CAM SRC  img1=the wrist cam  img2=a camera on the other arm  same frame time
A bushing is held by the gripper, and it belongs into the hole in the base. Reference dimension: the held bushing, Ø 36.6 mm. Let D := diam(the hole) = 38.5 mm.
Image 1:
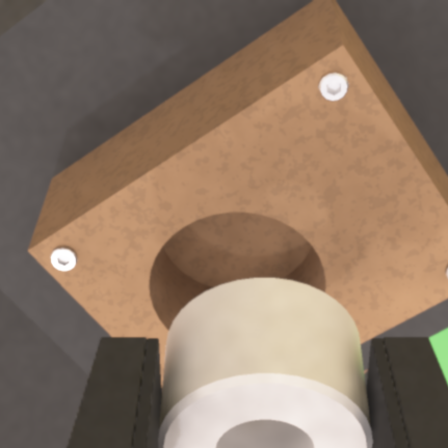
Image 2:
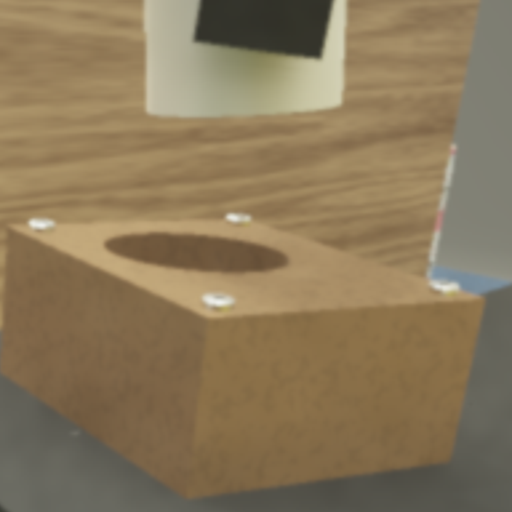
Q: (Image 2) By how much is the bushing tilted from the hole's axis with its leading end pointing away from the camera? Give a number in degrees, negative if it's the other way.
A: 0
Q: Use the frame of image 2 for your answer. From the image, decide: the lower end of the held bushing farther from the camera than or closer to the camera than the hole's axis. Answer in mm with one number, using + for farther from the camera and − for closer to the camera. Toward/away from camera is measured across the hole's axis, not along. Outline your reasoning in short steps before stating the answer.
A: Image 2: leading end at (243, 107), hole at (196, 251)
Image 1: leading end at (263, 351), hole at (237, 288)
Let g be the gap along the axis, d the offset away from image 2's camera, and s the offset to the right in image 2
s ≈ 5.7 mm
In image 2 it looks 27.5 mm out along the axis: 0.98 g + 0.19 d = 27.5
In image 1 it looks 4.8 mm across the axis (right is positive): -1.0 d = 4.8
Solving: g = 29.0 mm, d = -4.8 mm
So: -4.8
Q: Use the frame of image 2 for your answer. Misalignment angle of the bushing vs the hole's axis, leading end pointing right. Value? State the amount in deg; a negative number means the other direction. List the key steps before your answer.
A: Leading end at (243, 107)
10 mm back along its center line: (243, 51)
If it were straight, that would be at (250, 51)
The difference has a component of 6.4 px left
At about 5.35 px/mm, that's 6.4 / 5.35 = 1.2 mm
Its rear end leans asin(1.2 / 10) = 7° that way, so its leading end points right
So: 7
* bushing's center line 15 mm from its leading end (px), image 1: (264, 410)
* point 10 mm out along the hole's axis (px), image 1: (237, 316)
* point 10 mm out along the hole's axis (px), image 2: (202, 201)
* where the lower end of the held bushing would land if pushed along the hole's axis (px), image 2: (223, 258)
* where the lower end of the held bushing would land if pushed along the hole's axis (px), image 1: (259, 267)
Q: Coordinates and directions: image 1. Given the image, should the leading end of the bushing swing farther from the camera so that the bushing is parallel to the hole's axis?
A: yes
